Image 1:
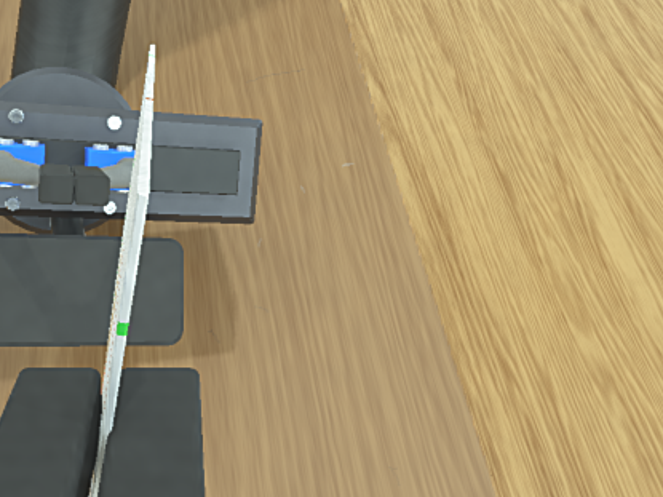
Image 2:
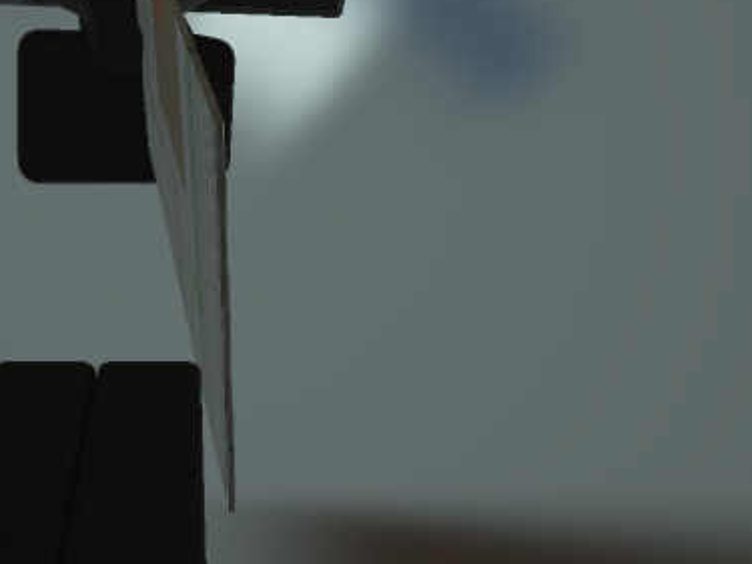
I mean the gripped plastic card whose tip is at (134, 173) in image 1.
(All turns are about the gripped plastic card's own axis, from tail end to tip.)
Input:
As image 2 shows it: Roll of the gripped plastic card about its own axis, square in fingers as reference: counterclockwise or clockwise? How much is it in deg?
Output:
counterclockwise, 9°
